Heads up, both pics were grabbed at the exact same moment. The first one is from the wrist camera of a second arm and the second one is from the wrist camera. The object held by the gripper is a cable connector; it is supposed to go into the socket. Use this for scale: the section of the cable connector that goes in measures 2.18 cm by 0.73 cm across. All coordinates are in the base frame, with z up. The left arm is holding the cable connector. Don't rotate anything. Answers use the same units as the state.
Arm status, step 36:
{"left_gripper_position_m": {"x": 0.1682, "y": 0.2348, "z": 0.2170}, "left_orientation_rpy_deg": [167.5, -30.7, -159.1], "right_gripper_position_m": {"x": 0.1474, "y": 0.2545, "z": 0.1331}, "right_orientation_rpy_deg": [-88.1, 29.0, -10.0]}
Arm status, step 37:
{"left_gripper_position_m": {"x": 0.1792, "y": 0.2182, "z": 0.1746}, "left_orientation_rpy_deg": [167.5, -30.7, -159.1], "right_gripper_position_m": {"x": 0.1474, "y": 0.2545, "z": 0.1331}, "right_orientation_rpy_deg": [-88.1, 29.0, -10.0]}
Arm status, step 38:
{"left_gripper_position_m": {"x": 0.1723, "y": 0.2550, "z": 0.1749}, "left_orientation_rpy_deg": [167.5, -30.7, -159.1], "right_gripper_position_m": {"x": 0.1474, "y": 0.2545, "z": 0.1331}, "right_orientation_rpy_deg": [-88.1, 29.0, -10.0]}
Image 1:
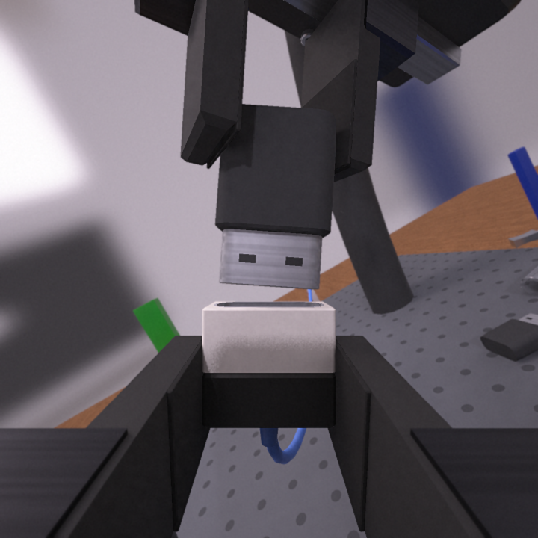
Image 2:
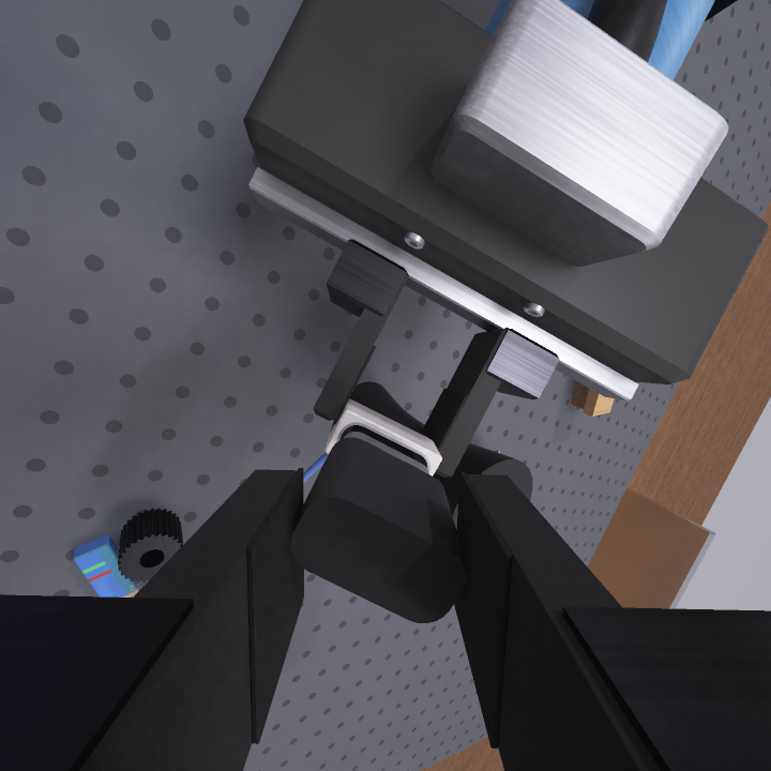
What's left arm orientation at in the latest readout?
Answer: [167.5, -30.7, -159.1]

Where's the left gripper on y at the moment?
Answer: 0.2550
